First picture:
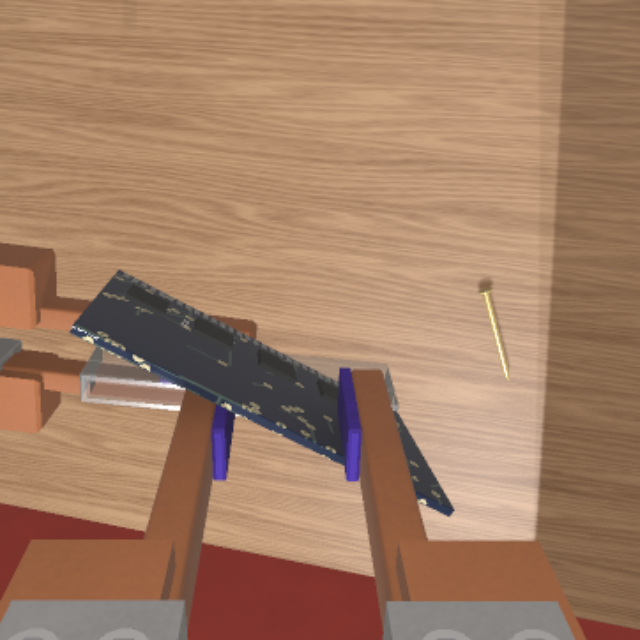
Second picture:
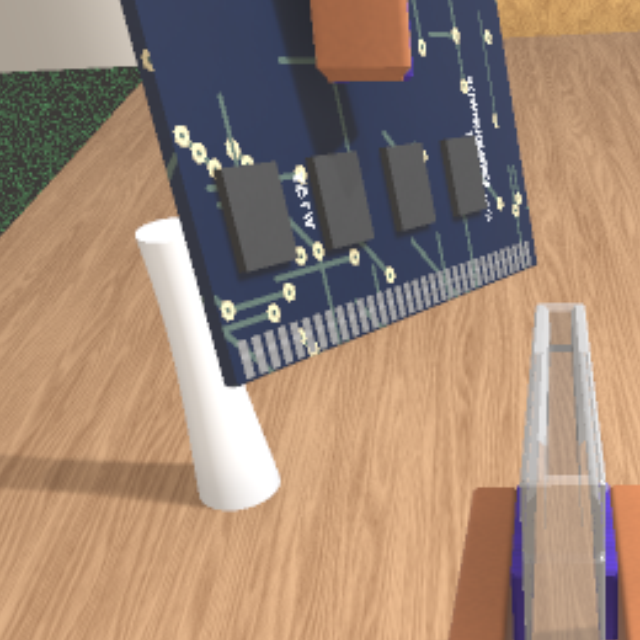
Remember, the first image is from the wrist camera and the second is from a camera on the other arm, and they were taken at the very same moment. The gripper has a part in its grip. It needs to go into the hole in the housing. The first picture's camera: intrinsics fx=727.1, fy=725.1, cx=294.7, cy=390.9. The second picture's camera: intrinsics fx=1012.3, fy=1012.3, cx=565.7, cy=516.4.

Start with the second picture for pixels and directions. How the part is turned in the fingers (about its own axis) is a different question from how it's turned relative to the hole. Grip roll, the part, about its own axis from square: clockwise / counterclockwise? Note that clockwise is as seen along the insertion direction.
Clockwise

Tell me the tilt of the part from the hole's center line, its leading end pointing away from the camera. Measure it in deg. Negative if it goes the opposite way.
-4

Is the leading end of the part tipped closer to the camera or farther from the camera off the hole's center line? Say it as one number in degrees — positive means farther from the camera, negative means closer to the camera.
-4

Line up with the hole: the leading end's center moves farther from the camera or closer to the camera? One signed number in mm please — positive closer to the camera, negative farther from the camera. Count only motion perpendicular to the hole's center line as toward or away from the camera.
5.4

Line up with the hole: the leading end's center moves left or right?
Right

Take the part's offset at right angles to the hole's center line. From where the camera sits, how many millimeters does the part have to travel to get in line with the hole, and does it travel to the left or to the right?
17.2 mm, to the right

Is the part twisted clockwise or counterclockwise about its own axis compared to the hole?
Clockwise

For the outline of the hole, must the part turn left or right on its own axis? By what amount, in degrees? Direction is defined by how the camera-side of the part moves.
23 degrees right

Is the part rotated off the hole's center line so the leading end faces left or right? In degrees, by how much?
7 degrees right
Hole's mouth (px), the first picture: (240, 403)
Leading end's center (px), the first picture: (263, 347)
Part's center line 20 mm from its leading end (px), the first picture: (267, 376)
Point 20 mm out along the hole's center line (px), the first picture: (234, 447)
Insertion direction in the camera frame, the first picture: [-0.01, -0.45, 0.89]
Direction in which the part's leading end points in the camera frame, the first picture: [-0.08, -0.34, 0.94]
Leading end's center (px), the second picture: (417, 312)
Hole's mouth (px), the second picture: (561, 367)
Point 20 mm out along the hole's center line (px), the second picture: (558, 196)
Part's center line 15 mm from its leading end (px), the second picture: (392, 186)
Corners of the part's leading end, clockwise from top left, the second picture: (234, 384), (524, 267), (534, 266), (247, 383)
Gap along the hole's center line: 6.1 mm
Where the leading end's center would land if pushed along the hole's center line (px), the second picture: (420, 361)
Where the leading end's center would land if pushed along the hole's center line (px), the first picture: (264, 336)

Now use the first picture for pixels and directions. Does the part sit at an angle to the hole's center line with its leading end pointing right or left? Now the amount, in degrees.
3 degrees left

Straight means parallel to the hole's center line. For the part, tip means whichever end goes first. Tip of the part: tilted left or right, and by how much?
Left by 3°
